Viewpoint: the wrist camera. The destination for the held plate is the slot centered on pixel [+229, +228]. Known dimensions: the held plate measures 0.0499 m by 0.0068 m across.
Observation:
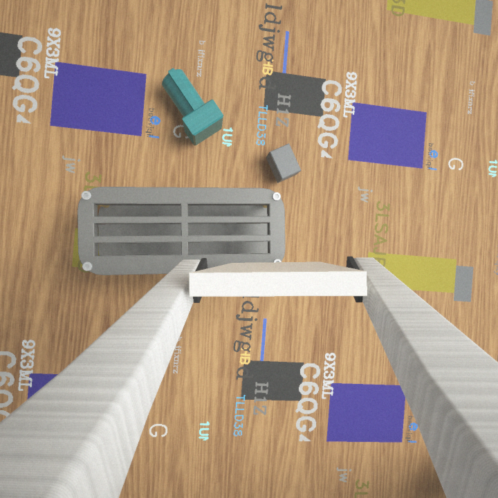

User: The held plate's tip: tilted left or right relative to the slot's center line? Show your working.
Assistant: Tip at [275, 268]
50 mm back along its center line: [276, 273]
If it were straight, that would be at [299, 275]
The difference has a component of 22.9 px left
At about 2.31 px/mm, that's 22.9 / 2.31 = 9.9 mm
Its tail end leans asin(9.9 / 50) = 11° that way, so its tip points right
Final answer: Right

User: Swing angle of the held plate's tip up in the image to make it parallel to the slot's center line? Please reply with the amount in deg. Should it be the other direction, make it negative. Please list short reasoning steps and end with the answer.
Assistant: Tip at [275, 268]
50 mm back along its center line: [276, 273]
If it were straight, that would be at [299, 275]
The difference has a component of 1.5 px up in the image
At about 2.36 px/mm, that's 1.5 / 2.36 = 0.6 mm
Its tail end leans asin(0.6 / 50) = 1° that way, so its tip points down in the image
Final answer: 1

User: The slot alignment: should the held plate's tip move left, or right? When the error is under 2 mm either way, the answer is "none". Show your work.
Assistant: Tip at [275, 268], slot at [229, 228]
Gap along the axis ≈ 21.2 mm
Pushed straight in, it lands at [269, 266]
Its miss has a component of 40.0 px right
Scale that way ≈ 1.59 px/mm
Offset = 40.0 / 1.59 = 25.2 mm
Final answer: Left

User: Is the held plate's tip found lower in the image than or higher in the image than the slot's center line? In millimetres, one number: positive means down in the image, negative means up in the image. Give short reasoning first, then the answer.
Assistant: Tip at [275, 268], slot at [229, 228]
Gap along the axis ≈ 21.2 mm
Pushed straight in, it lands at [269, 266]
Its miss has a component of 37.4 px down in the image
Scale that way ≈ 1.6 px/mm
Offset = 37.4 / 1.6 = 23.4 mm
Final answer: 23.4

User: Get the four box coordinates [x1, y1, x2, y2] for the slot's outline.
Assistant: [187, 222, 269, 235]

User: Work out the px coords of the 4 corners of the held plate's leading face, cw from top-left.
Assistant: [232, 262], [320, 261], [320, 273], [232, 274]

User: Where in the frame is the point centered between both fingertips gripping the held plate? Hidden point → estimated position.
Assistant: [275, 267]

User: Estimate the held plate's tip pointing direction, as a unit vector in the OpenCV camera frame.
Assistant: [0.08, 0.01, 1.00]

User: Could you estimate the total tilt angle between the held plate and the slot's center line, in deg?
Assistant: 11
